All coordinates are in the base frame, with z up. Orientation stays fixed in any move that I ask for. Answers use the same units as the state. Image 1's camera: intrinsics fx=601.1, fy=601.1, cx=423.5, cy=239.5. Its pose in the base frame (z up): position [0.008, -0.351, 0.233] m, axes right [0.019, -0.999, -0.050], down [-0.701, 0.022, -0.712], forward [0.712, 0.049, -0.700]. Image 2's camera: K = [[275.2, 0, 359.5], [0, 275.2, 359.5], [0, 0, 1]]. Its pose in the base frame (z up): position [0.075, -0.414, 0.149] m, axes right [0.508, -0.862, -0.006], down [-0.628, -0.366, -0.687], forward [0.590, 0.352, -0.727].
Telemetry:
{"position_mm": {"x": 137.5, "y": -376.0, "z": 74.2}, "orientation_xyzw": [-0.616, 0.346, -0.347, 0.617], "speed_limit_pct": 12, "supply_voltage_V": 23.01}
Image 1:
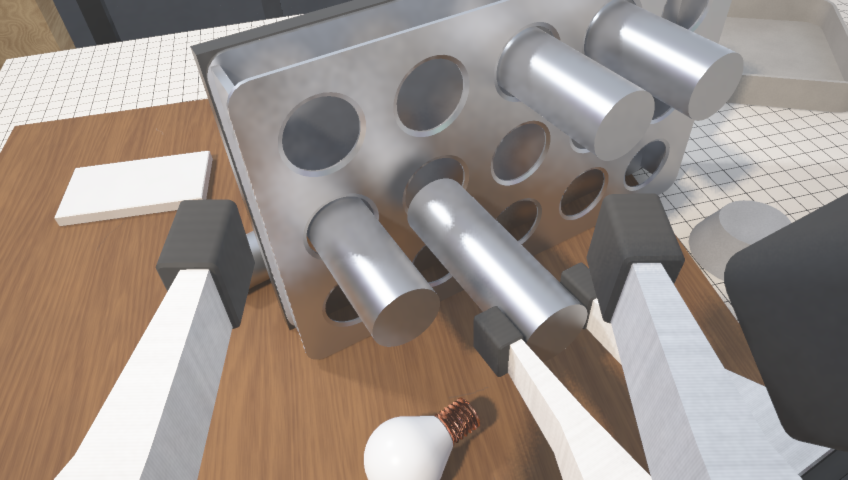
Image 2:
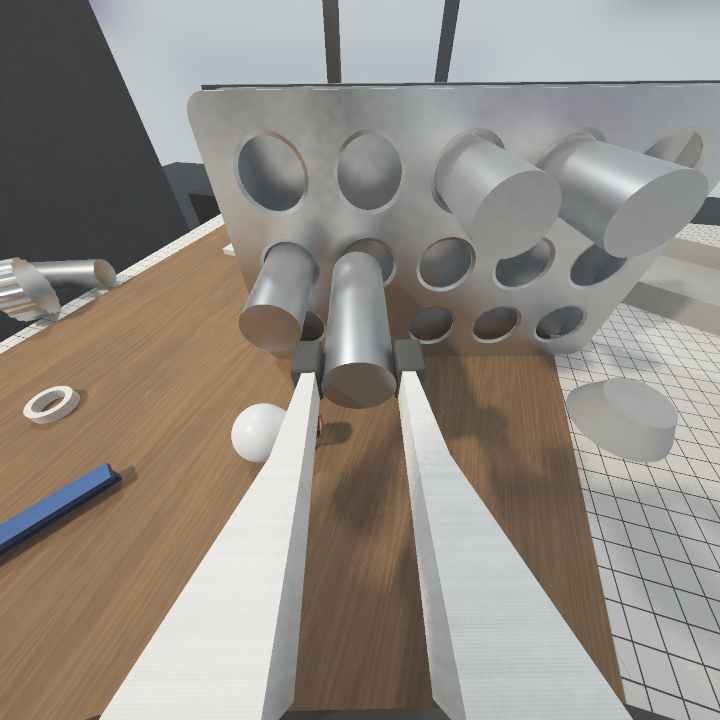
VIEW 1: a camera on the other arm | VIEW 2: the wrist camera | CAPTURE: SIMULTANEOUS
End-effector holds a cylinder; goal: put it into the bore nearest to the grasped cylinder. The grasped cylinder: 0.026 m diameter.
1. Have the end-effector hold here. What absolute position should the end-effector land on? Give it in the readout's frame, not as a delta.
{"x": 137.5, "y": -376.0, "z": 74.2}
